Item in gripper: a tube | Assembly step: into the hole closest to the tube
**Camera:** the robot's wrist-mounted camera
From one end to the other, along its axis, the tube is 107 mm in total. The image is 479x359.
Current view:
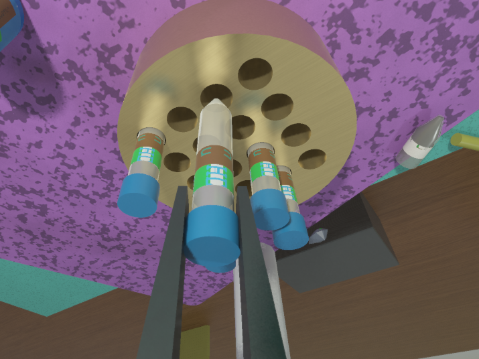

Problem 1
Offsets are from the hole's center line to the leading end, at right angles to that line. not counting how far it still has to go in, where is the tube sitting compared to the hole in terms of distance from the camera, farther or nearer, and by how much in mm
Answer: farther, 1 mm
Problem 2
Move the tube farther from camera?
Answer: No
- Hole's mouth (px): [216, 98]
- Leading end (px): [216, 101]
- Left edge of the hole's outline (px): [200, 98]
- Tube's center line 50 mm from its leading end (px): [214, 155]
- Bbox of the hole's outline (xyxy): [200, 83, 232, 112]
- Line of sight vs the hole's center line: 32.3 deg
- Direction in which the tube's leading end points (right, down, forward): [0.03, -0.71, 0.70]
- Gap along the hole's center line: 1 mm
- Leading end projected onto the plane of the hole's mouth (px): [216, 100]
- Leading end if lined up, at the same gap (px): [216, 99]
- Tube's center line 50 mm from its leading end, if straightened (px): [216, 156]
